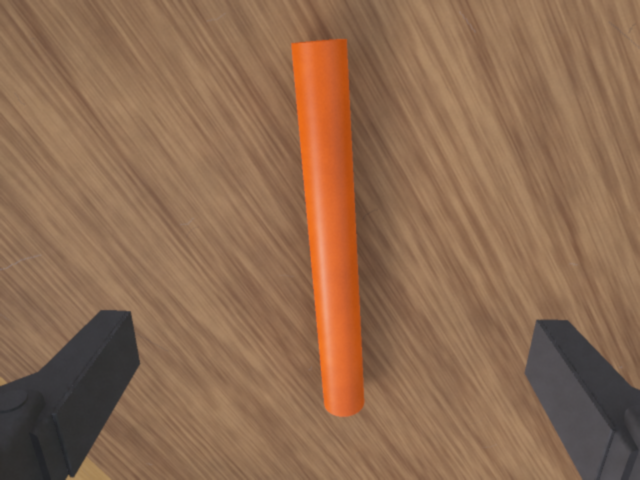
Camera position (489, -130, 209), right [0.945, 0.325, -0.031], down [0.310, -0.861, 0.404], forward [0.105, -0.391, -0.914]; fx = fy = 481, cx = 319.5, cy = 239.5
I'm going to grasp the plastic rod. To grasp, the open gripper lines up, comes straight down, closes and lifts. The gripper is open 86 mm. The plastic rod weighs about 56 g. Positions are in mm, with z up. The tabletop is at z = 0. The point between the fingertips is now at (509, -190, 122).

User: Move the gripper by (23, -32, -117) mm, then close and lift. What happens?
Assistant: It's held firmly, and lifts cleanly.
